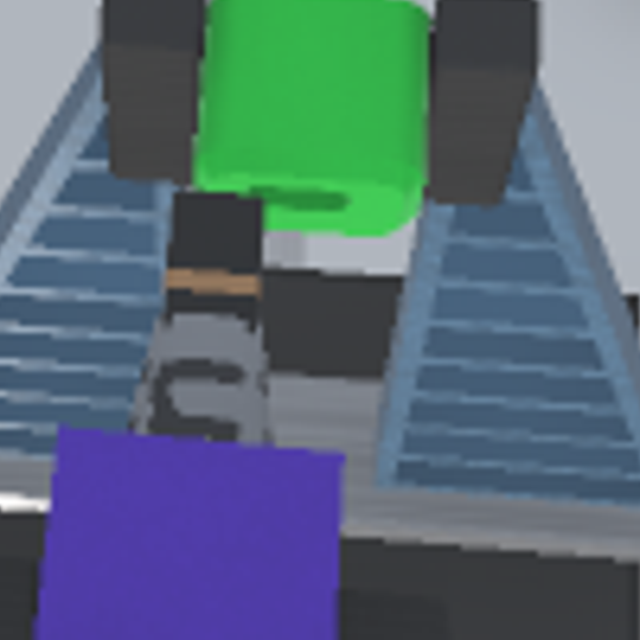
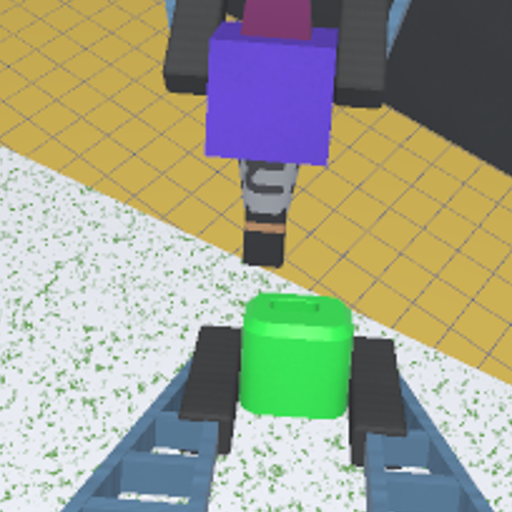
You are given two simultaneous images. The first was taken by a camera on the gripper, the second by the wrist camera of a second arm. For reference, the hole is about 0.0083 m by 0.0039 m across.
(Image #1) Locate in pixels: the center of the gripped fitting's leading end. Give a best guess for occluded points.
(219, 199)

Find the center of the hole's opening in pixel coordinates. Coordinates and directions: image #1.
(296, 199)

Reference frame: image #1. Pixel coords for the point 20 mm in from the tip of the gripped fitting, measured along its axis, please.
(198, 450)

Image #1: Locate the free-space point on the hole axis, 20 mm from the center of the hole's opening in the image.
(281, 439)

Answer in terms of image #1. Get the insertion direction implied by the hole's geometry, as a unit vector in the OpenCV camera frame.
[0.09, -0.88, 0.47]

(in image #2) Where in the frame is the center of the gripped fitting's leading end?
(263, 263)

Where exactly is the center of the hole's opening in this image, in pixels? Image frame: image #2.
(294, 305)

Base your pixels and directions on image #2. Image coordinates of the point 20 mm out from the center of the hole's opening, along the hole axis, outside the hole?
(302, 194)

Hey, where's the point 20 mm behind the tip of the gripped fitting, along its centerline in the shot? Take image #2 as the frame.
(269, 155)

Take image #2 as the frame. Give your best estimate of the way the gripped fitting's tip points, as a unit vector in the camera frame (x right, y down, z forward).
[-0.06, 0.97, 0.25]

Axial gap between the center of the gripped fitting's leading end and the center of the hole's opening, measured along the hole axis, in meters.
0.0038 m

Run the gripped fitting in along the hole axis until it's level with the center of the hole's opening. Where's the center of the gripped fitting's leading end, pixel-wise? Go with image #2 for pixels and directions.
(261, 282)

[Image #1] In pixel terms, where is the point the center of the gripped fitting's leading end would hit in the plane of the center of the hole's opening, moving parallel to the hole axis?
(222, 154)

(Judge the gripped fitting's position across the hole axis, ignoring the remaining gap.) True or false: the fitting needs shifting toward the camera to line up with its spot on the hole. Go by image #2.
True

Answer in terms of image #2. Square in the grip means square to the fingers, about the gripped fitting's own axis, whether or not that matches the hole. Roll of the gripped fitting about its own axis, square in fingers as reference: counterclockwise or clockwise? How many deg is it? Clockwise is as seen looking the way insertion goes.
Hard to tell from this view: probably between 7° clockwise and 22° counterclockwise. I'd look again from closer, or from another side.

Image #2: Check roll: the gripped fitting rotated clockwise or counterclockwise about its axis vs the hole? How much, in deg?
Can't tell exactly from this view: probably between 10° clockwise and 19° counterclockwise. A closer look or another angle would help.

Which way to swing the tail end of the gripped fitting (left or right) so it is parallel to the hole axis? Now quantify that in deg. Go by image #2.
0°
